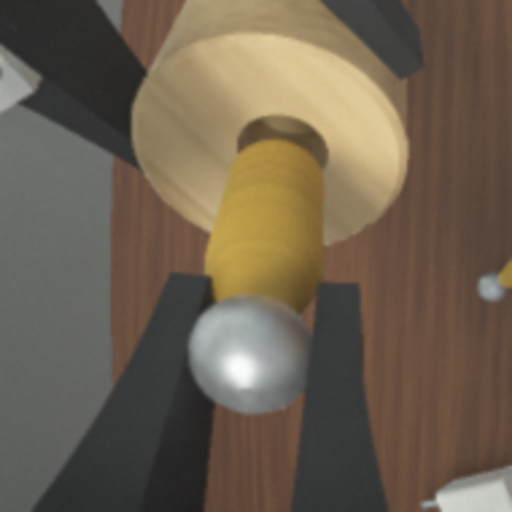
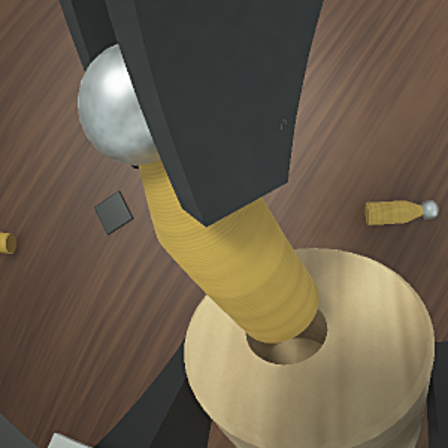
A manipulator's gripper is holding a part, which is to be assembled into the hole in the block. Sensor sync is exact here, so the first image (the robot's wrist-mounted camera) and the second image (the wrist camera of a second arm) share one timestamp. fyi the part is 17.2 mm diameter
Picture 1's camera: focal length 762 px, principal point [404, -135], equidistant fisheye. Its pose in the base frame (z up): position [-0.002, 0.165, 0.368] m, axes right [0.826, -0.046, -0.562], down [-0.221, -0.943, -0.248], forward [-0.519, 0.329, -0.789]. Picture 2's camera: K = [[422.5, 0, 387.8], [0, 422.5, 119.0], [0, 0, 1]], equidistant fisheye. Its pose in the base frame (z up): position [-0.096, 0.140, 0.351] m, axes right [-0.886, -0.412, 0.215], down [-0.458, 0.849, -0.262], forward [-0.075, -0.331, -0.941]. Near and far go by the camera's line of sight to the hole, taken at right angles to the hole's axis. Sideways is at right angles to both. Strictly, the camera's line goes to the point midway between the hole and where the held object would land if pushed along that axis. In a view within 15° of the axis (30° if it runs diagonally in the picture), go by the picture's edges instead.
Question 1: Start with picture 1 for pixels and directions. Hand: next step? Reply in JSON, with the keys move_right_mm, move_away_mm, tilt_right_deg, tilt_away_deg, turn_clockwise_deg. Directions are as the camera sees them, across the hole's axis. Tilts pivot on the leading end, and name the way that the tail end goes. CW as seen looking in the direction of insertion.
{"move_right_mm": 0.0, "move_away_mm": 0.0, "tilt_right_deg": -1, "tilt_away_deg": 15, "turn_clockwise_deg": 0}
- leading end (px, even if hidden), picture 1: [276, 181]
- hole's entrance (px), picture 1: [282, 151]
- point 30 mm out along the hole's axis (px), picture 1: [259, 266]
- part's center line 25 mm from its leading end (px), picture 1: [265, 254]
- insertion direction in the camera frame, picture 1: [-0.01, -0.30, 0.95]
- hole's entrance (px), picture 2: [286, 329]
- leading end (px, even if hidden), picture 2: [278, 304]
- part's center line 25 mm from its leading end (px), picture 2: [217, 227]
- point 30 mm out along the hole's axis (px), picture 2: [258, 227]
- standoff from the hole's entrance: 9.0 mm
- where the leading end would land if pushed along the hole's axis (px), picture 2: [286, 329]
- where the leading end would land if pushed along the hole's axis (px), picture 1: [282, 151]

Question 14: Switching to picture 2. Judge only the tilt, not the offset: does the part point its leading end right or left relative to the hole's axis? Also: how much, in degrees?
14.6 degrees right

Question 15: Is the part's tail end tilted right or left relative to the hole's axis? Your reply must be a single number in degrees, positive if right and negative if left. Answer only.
-14.6
